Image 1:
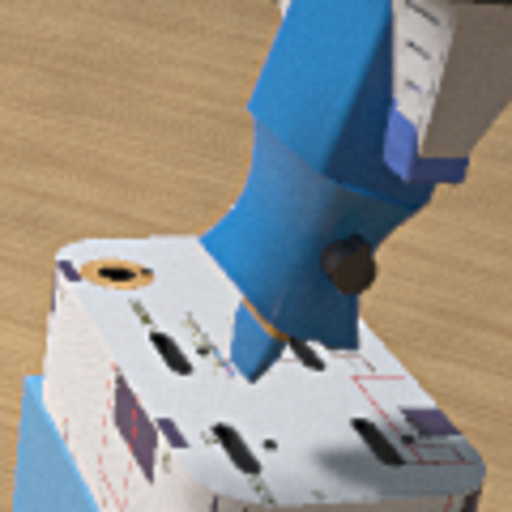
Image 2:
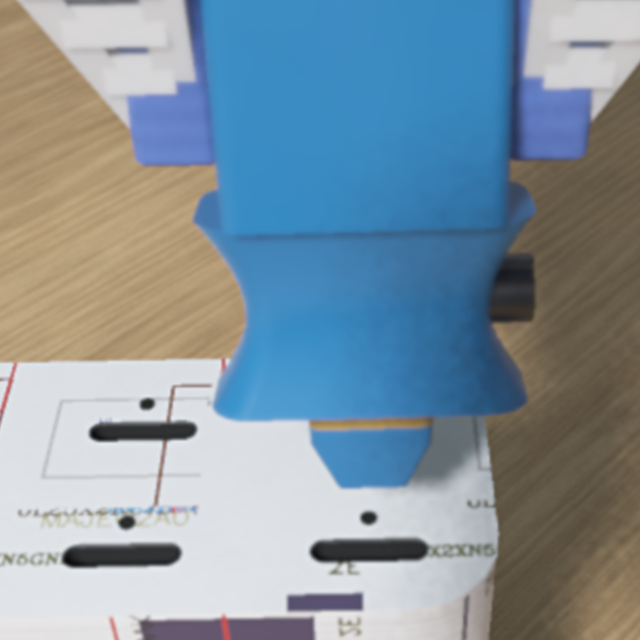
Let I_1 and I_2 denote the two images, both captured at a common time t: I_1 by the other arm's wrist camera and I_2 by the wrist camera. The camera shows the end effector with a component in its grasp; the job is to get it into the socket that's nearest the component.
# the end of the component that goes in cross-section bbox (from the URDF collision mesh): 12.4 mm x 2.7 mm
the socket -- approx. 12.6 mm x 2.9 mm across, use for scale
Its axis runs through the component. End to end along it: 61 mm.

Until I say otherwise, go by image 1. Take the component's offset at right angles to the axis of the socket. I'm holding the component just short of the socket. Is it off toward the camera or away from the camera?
It's off toward the camera.
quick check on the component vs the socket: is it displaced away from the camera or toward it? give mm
toward the camera, 0.8 mm
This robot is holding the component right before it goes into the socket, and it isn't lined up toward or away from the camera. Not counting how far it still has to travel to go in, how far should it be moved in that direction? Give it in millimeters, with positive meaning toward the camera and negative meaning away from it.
-0.8 mm
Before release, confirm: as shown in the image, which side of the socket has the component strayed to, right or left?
Left
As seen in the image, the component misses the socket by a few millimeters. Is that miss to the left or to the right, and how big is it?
To the left, 0.7 mm
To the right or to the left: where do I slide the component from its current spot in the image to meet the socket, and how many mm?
To the right, 0.7 mm
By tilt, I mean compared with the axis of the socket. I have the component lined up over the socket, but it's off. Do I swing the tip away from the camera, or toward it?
Away from the camera.
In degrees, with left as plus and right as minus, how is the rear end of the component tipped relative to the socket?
-14°
